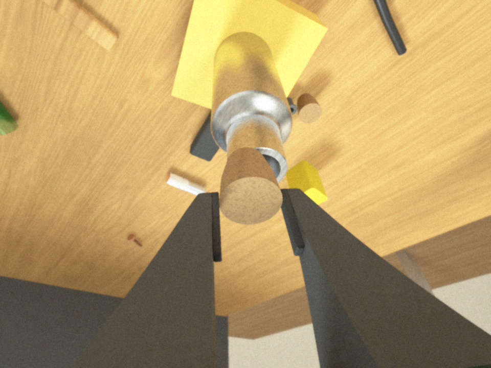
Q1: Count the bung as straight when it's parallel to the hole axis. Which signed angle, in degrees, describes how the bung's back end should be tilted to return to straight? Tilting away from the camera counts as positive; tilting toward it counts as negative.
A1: +10°

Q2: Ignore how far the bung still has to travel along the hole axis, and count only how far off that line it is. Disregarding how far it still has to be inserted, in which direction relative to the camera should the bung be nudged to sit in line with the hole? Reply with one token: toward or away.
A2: away

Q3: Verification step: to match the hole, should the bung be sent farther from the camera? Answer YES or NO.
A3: YES

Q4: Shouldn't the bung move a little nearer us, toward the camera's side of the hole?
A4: No

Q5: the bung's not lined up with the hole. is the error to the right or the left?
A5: to the left
